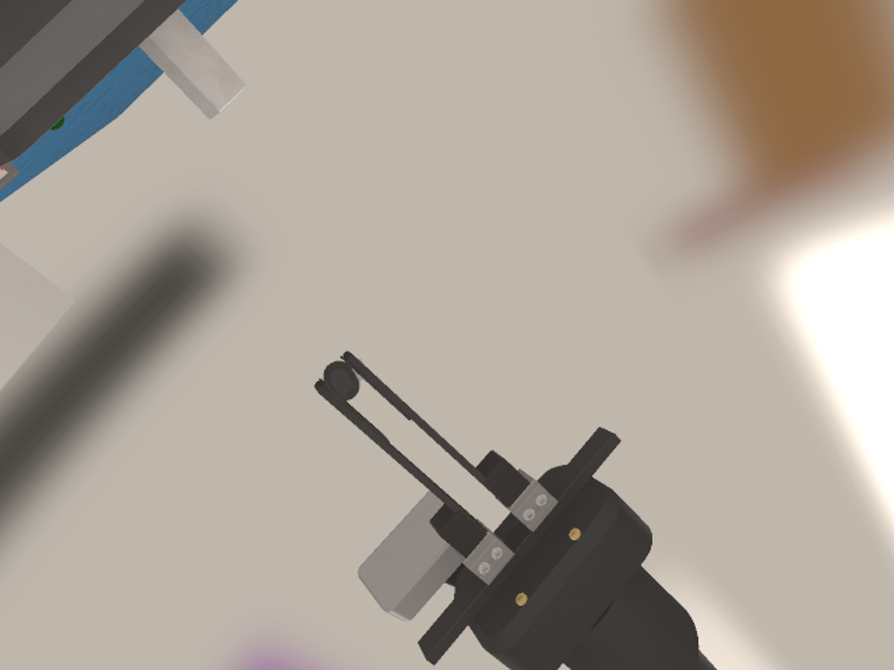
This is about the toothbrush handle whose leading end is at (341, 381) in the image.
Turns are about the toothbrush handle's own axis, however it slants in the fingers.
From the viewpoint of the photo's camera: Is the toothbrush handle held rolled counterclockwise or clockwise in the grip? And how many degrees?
clockwise, 16 degrees
